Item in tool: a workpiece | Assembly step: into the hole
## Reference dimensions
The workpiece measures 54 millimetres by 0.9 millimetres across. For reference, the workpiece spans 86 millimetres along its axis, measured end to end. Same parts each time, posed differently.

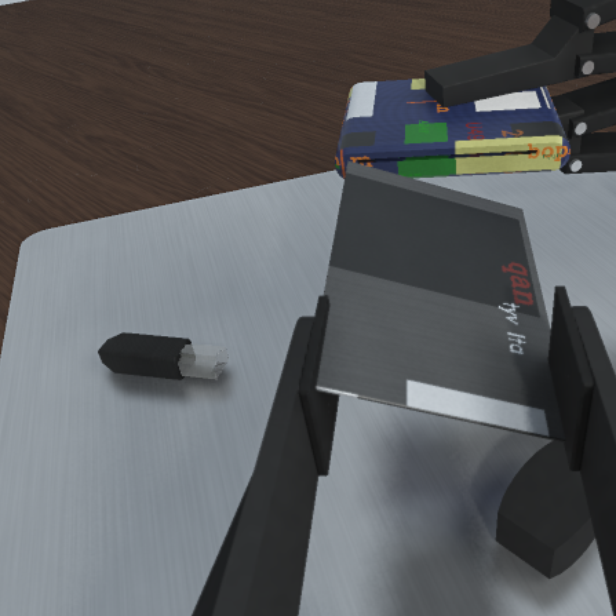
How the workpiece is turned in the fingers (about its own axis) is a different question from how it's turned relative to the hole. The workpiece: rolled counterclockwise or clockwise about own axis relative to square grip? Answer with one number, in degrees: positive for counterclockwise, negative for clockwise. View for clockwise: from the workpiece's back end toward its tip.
-21
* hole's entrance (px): (446, 156)

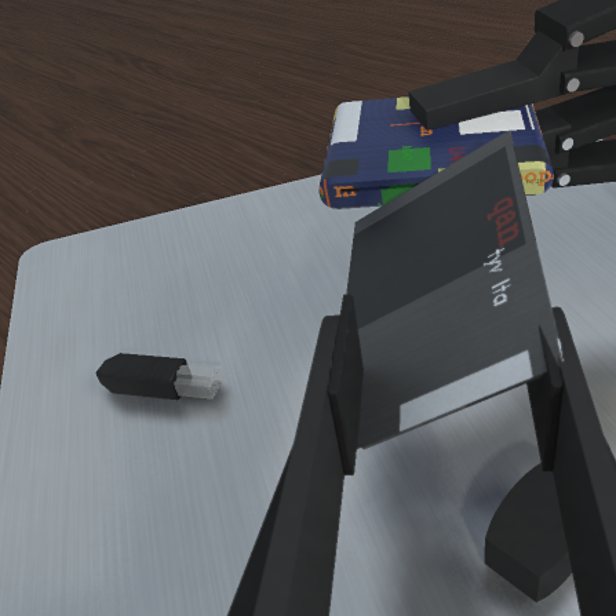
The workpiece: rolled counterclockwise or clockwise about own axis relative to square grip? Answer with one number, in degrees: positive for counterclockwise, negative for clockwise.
32
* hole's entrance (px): (429, 184)

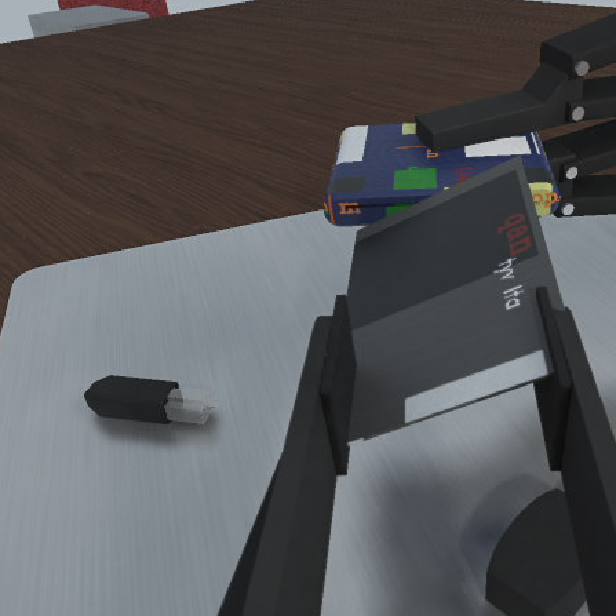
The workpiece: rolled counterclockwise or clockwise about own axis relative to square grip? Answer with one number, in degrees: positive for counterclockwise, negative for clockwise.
25
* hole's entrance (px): (435, 202)

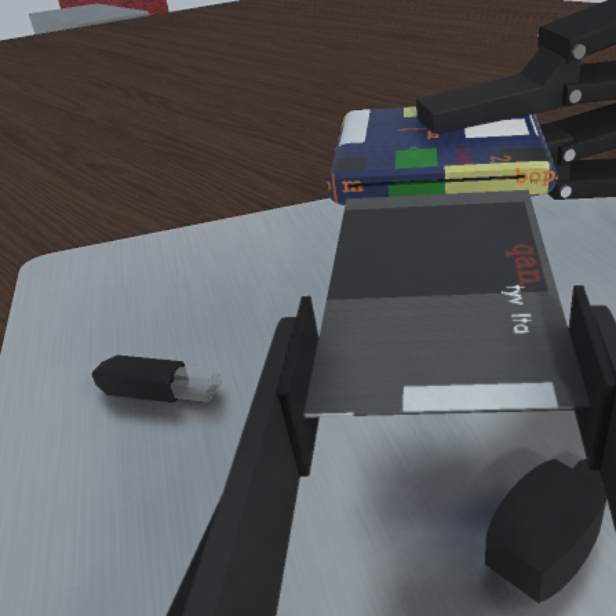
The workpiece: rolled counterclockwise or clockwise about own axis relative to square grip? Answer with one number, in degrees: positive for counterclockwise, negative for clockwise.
0
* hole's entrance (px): (435, 181)
